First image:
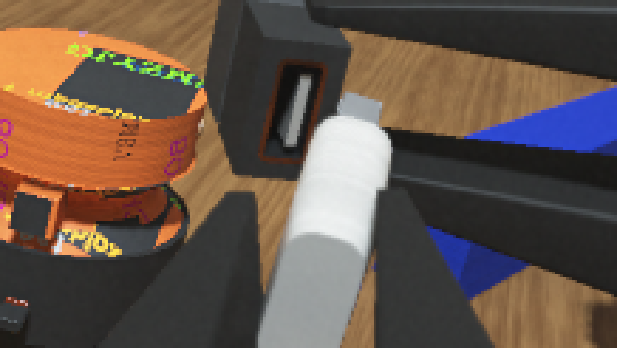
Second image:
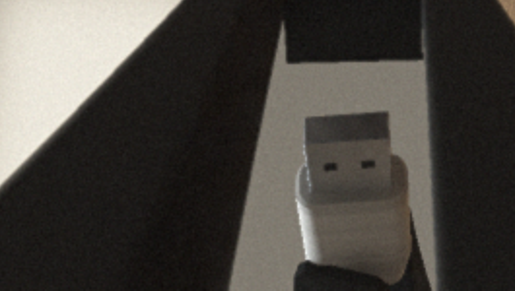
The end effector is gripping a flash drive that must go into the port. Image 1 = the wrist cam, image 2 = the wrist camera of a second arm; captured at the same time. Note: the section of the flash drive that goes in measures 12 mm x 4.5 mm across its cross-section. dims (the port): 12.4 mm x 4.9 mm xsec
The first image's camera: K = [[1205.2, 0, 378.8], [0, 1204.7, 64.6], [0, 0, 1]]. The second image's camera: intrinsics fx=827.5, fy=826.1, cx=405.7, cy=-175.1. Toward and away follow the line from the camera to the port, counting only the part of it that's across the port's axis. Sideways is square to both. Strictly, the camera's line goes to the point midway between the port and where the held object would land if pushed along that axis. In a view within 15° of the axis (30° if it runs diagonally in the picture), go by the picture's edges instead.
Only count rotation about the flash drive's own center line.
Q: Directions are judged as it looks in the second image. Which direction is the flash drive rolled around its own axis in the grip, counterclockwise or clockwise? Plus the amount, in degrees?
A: 18° counterclockwise
